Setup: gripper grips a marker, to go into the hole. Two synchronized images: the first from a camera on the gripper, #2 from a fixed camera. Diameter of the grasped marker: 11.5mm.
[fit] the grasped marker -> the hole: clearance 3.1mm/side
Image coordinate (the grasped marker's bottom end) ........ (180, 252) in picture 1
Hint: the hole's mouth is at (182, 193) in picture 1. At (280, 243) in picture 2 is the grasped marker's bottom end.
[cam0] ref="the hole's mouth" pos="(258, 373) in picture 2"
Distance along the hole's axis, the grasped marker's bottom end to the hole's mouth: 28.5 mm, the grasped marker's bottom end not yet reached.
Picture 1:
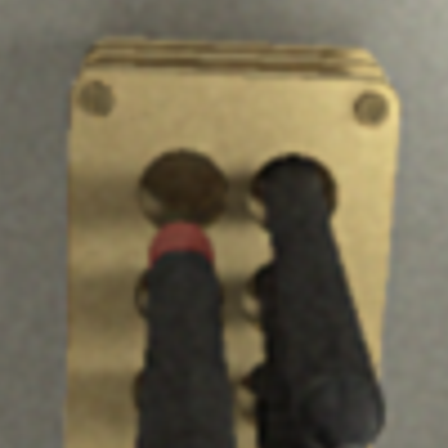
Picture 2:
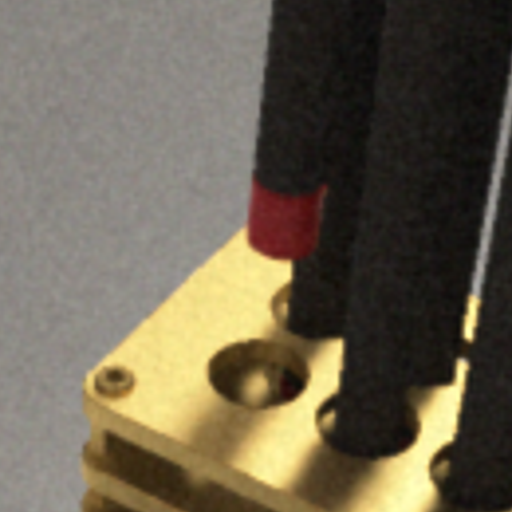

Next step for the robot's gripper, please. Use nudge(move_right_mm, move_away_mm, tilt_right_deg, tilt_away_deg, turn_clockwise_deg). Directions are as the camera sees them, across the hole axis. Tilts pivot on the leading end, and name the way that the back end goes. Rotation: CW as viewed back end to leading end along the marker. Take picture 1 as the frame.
nudge(-0.2, -1.8, -2, -1, 0)
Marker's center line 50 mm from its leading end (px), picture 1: (187, 382)
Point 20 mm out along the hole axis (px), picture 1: (181, 226)
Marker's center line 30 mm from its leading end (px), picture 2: (301, 82)
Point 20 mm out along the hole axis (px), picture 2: (266, 281)
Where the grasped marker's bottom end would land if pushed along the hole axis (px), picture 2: (267, 376)
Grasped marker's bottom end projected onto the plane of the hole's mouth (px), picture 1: (183, 201)
